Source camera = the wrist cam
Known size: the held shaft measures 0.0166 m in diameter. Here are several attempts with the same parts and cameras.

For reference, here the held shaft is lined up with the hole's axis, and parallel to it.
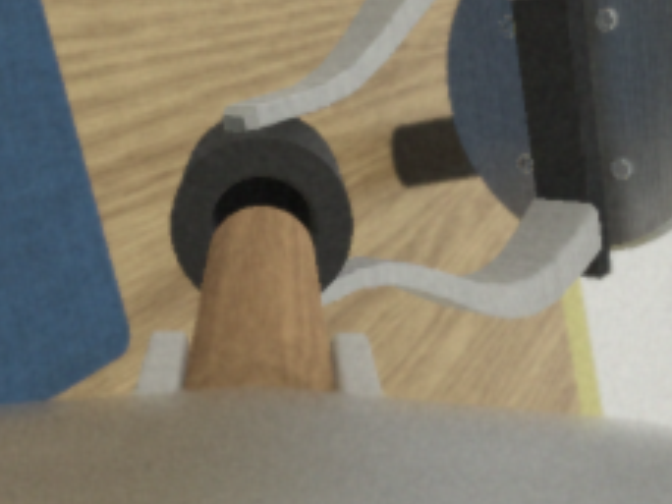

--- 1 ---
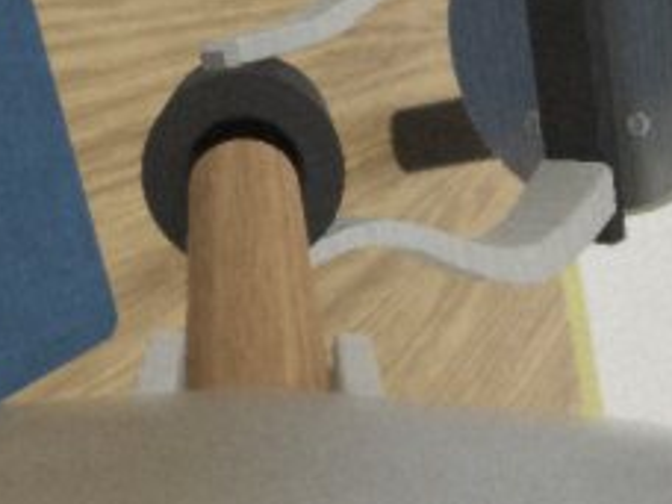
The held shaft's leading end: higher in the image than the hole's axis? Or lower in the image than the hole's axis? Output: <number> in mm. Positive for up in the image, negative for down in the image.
-0.4
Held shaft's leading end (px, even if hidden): (243, 182)
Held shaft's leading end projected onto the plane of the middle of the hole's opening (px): (243, 178)

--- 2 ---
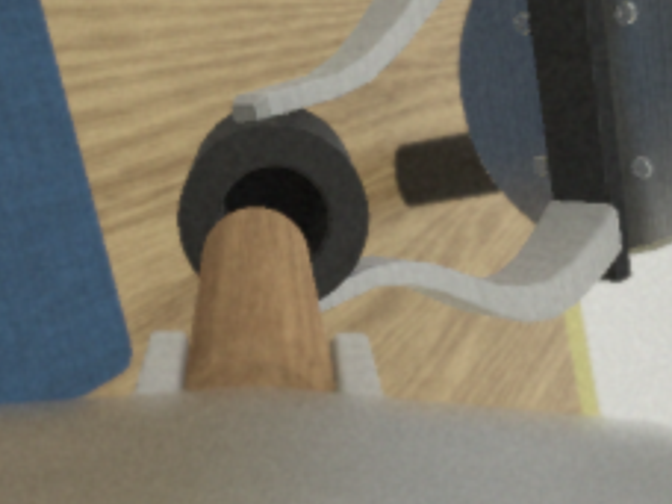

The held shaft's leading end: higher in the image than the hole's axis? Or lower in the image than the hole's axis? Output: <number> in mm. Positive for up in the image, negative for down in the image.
-3.6
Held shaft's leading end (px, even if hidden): (255, 255)
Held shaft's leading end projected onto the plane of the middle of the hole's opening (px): (255, 242)
